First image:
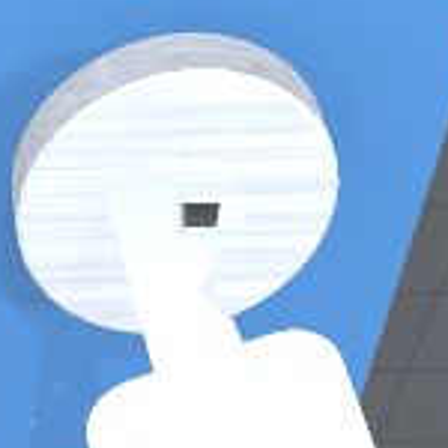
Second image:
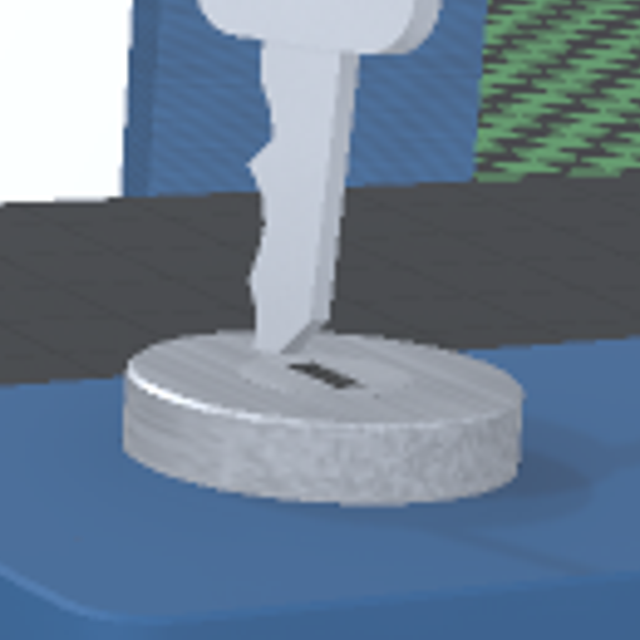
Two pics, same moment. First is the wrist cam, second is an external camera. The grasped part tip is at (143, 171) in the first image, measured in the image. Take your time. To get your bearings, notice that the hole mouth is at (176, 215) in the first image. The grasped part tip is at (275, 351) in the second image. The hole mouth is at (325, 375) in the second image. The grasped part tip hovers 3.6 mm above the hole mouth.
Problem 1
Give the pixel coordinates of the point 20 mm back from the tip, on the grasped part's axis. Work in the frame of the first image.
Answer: (192, 335)
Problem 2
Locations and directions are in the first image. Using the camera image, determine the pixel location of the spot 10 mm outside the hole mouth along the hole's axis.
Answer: (192, 282)
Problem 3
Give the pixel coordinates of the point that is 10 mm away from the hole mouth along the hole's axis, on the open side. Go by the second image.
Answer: (334, 251)
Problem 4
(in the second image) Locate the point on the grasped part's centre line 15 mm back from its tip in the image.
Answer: (297, 159)
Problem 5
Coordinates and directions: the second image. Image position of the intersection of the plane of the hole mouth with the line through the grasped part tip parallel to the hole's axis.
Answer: (272, 396)
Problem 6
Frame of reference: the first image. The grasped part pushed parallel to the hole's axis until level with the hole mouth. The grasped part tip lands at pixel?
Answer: (138, 148)
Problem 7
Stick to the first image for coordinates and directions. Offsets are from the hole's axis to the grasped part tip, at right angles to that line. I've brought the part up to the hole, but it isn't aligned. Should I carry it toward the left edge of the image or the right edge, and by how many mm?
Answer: The right edge, 2 mm
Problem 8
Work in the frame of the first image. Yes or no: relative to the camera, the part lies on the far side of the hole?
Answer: No
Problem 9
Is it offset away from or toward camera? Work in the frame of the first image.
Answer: Toward
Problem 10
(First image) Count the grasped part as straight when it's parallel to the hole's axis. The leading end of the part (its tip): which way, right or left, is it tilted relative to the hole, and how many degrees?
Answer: Left, 3°
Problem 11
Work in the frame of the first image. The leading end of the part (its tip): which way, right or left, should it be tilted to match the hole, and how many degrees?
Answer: Right, 3°
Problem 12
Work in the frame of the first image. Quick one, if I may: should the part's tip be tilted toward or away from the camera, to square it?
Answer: Away
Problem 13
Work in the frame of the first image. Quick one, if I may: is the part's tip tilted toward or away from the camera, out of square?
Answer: Toward
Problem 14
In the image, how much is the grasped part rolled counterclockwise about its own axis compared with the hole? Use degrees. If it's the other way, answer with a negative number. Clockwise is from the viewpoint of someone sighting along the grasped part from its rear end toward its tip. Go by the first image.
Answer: 21
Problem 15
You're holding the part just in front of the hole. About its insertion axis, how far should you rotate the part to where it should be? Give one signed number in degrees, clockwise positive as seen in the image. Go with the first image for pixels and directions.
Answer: +21°
